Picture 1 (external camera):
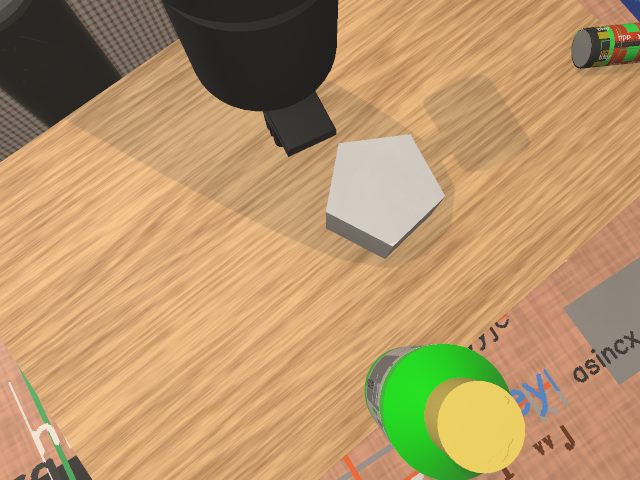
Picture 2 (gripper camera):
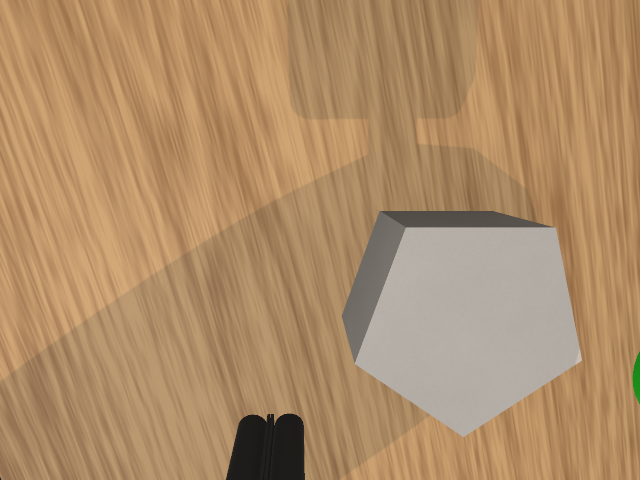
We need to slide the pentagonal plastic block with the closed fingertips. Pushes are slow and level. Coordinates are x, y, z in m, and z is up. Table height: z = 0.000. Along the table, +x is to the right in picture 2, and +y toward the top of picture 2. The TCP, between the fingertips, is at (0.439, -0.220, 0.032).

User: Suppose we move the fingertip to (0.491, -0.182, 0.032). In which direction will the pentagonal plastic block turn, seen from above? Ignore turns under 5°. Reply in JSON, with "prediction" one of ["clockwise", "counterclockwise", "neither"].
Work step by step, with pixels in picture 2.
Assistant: The push goes from (271, 432) to (435, 317).
In picture 2, it goes mostly right.
The center of mass is at (449, 304). Projected to the push's height, it's at (464, 318).
The push's line passes above the center of mass.
Pushing right, above the center of mass, turns it clockwise.
Answer: {"prediction": "clockwise"}
